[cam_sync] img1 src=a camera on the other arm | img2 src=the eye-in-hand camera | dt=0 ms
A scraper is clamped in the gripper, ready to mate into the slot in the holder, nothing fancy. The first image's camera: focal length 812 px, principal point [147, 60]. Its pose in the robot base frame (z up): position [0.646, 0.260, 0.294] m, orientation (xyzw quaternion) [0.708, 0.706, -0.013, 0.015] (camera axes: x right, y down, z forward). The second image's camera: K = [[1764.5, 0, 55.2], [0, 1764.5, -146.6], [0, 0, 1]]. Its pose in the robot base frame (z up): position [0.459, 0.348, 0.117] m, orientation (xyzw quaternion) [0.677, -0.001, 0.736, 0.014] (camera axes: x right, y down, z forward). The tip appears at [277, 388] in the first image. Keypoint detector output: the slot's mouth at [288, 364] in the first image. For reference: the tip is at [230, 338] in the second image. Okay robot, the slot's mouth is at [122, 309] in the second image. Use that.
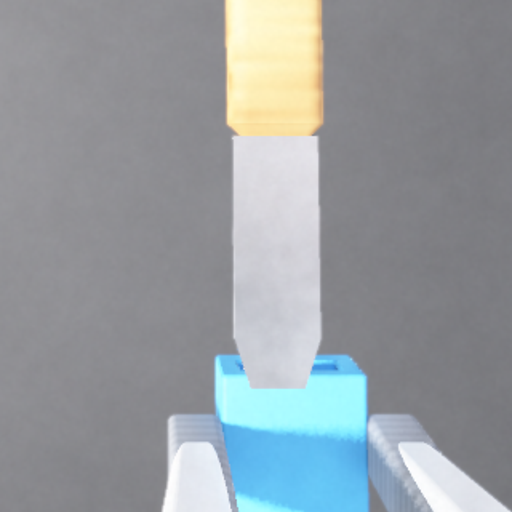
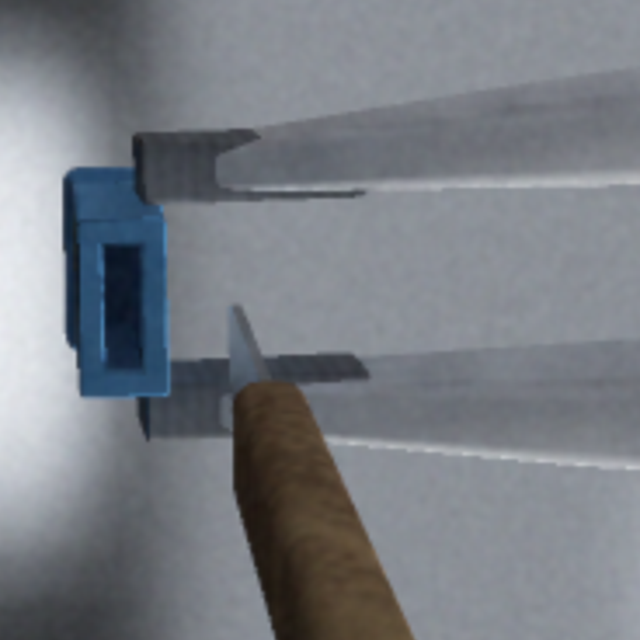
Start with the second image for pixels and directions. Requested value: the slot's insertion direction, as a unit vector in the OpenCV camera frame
[-0.01, -0.02, 1.00]

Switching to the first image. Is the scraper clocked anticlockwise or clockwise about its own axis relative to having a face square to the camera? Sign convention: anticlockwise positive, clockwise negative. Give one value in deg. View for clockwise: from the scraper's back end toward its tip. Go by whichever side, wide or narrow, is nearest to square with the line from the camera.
9

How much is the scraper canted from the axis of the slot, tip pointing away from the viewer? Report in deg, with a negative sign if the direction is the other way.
0

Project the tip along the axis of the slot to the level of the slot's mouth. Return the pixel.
[277, 392]

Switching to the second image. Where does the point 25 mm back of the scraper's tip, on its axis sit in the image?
[252, 397]

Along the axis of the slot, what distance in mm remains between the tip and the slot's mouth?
1 mm

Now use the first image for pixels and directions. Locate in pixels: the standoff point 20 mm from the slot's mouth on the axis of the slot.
[286, 251]

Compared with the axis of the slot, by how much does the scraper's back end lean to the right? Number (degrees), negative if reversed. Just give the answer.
0

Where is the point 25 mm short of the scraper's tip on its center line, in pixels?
[275, 231]

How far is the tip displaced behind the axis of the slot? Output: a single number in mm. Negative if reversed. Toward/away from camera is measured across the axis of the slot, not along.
-15

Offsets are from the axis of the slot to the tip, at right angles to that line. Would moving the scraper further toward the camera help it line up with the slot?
No

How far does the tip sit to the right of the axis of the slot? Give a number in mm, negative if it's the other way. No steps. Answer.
-2

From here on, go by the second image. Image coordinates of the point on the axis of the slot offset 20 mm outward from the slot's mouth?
[130, 352]

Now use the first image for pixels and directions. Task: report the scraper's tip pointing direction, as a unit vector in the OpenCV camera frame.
[0.00, 1.00, -0.07]

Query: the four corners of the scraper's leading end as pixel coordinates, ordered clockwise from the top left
[250, 387], [304, 387], [305, 389], [250, 389]

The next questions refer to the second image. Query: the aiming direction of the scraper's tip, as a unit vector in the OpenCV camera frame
[-0.01, -0.02, 1.00]

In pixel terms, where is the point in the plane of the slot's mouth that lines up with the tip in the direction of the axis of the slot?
[230, 337]

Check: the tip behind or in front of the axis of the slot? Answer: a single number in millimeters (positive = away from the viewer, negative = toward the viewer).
8
